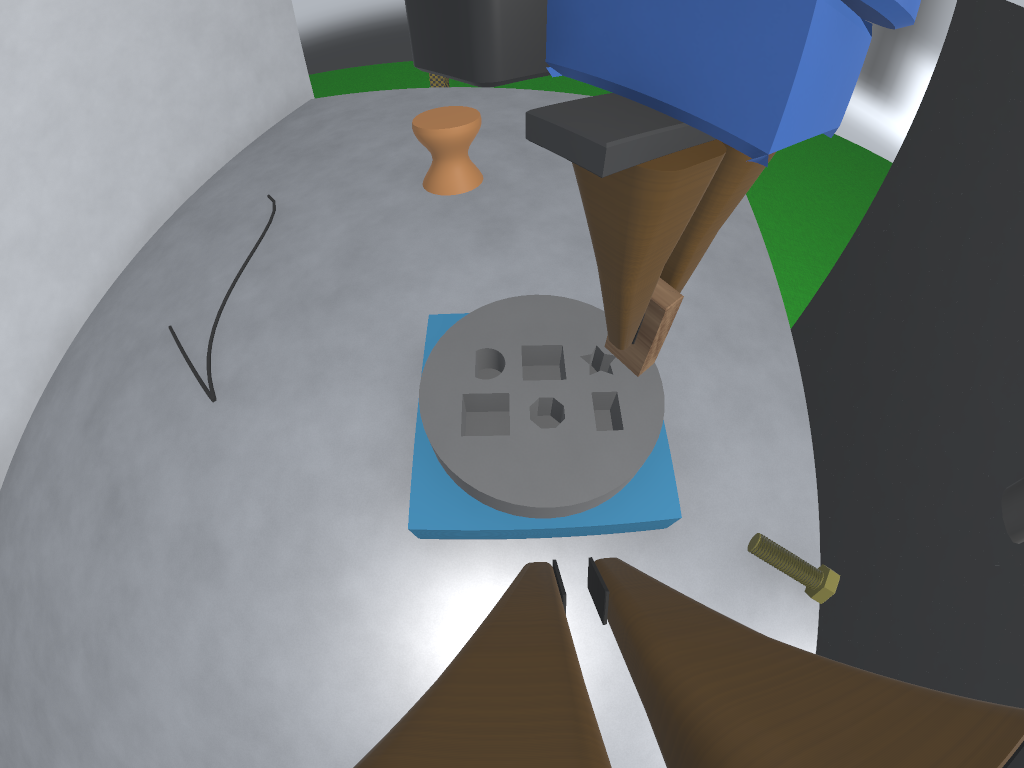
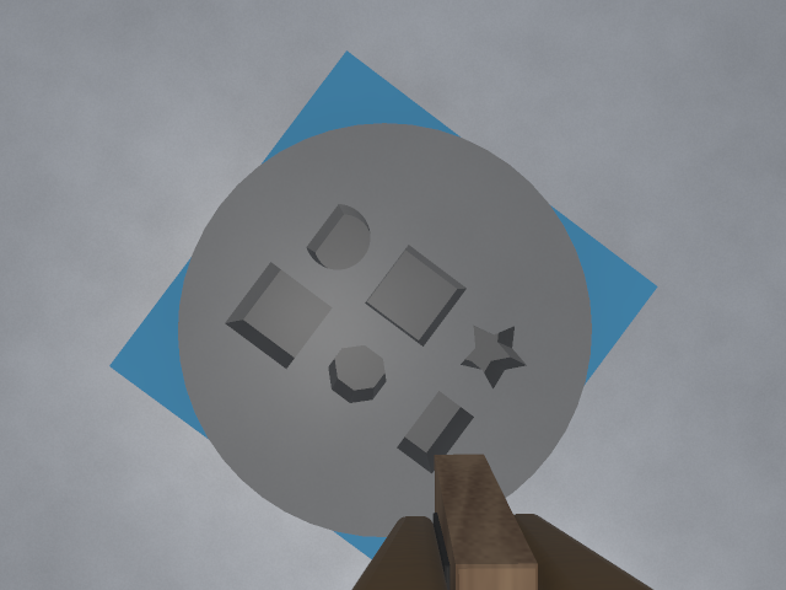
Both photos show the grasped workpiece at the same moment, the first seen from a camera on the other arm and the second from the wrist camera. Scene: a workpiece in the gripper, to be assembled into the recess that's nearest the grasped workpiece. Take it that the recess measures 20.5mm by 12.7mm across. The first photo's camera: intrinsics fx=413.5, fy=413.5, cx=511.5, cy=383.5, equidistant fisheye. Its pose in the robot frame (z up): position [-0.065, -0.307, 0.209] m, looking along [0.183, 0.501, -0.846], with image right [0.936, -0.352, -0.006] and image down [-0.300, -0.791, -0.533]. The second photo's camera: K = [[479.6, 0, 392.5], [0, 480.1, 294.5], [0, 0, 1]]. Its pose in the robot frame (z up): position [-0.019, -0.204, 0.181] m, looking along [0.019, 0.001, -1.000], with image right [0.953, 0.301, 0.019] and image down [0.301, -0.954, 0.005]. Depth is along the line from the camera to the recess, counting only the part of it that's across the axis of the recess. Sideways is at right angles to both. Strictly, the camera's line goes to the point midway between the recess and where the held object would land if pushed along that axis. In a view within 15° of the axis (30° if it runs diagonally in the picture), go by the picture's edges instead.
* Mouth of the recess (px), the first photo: [607, 410]
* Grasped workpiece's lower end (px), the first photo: [629, 355]
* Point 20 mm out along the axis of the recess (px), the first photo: [616, 388]
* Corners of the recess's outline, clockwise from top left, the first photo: [591, 392], [617, 391], [623, 430], [596, 431]
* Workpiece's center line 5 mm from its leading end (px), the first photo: [632, 347]
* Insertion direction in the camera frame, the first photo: [0.01, 0.53, 0.85]
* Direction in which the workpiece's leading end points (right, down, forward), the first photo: [0.03, 0.51, 0.86]
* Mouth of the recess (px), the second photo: [435, 432]
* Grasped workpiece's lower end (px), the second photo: [459, 497]
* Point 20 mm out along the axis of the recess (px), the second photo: [444, 455]
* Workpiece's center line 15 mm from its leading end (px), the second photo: [470, 537]
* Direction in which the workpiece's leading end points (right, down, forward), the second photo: [0.02, -0.02, 1.00]
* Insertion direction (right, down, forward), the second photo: [-0.02, 0.00, 1.00]
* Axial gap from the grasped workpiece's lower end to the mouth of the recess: 43.8 mm
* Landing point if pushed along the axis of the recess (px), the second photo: [435, 432]
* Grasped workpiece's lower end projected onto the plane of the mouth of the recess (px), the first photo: [607, 411]
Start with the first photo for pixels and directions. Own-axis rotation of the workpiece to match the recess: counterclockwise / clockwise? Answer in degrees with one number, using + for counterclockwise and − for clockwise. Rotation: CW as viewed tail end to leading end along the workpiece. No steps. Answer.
-38
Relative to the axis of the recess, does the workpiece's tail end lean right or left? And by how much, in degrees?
0 degrees
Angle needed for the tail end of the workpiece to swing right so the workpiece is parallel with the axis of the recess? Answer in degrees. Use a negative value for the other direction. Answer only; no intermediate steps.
0
